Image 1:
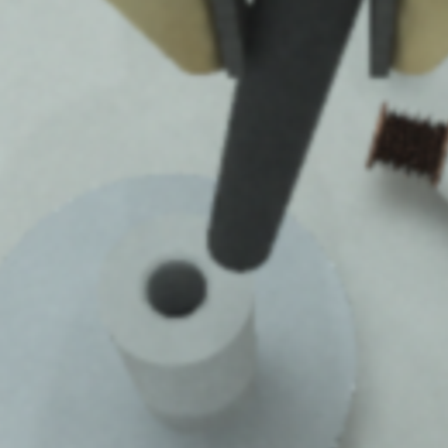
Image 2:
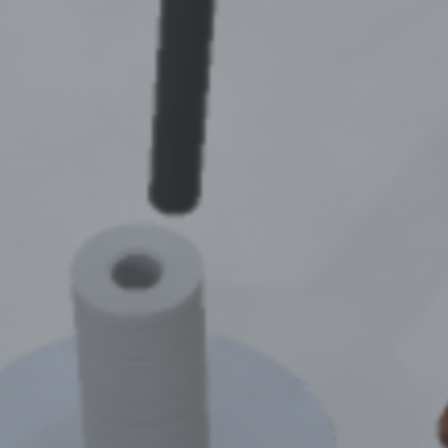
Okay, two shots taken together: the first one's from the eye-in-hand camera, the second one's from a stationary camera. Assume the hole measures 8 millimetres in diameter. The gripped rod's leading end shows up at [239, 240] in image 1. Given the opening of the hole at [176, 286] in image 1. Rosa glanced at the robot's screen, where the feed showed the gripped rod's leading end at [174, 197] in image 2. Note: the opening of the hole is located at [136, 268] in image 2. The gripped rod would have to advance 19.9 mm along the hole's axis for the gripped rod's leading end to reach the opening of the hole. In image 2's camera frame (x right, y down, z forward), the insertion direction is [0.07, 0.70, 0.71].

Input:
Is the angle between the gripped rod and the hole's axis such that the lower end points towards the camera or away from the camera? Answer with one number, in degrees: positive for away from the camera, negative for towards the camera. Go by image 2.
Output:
4
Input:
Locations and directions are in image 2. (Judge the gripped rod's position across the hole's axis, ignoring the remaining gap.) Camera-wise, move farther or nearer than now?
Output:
Farther
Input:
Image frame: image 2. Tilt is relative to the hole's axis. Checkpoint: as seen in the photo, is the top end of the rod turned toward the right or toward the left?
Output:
right
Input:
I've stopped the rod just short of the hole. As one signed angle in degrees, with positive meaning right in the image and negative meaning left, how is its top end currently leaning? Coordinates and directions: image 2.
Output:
5°
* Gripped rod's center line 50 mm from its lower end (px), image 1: [300, 21]
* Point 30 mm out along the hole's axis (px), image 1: [155, 204]
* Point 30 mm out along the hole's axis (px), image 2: [128, 121]
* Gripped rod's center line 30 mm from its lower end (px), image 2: [184, 50]
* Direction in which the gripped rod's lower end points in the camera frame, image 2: [-0.01, 0.65, 0.76]
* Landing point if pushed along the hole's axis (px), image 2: [178, 294]
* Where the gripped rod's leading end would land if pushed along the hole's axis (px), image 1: [242, 290]
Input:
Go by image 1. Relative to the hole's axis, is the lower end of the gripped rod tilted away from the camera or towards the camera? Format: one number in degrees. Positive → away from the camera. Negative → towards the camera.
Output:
1
